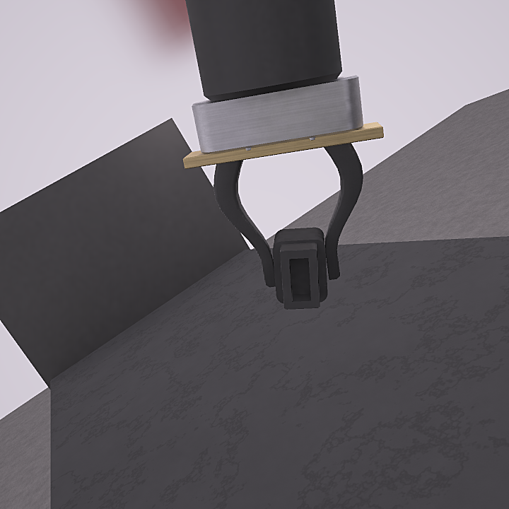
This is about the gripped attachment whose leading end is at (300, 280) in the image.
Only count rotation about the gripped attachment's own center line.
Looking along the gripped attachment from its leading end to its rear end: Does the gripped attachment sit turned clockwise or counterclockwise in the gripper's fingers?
Clockwise
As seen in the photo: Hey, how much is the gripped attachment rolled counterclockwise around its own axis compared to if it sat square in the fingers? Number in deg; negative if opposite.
-4.6
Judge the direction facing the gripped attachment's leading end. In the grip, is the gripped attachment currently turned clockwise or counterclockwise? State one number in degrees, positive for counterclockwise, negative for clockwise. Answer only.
-4.6
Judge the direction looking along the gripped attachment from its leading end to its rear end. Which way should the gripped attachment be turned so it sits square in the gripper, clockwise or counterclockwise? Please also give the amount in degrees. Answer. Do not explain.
4.6° counterclockwise
